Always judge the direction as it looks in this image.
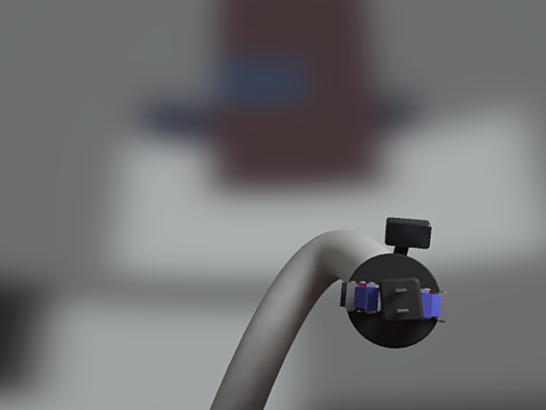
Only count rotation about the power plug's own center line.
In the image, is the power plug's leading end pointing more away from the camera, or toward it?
Toward

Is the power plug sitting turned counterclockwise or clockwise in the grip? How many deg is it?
10 deg counterclockwise
